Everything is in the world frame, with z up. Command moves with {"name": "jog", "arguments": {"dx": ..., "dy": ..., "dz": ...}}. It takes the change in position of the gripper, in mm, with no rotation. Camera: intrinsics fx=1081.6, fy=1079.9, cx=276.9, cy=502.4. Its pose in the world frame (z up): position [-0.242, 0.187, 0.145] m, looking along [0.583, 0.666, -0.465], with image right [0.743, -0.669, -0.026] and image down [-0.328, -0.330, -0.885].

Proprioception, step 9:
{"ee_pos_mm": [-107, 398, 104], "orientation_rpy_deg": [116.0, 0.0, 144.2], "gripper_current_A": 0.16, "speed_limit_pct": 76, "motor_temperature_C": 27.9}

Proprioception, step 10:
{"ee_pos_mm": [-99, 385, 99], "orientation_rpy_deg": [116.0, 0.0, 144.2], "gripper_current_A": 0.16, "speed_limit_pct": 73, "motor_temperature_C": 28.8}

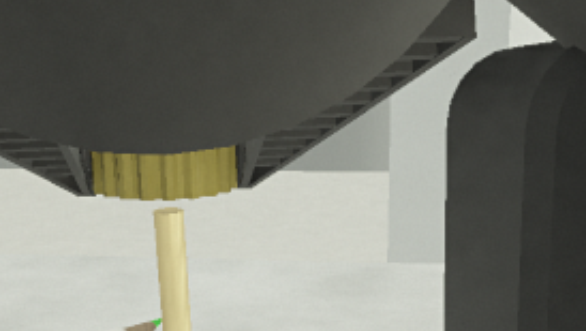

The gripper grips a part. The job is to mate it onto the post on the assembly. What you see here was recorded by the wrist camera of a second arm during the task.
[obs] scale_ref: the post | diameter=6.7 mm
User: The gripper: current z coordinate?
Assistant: 99 mm
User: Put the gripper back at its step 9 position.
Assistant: {"name": "jog", "arguments": {"dx": -8, "dy": 13, "dz": 5}}
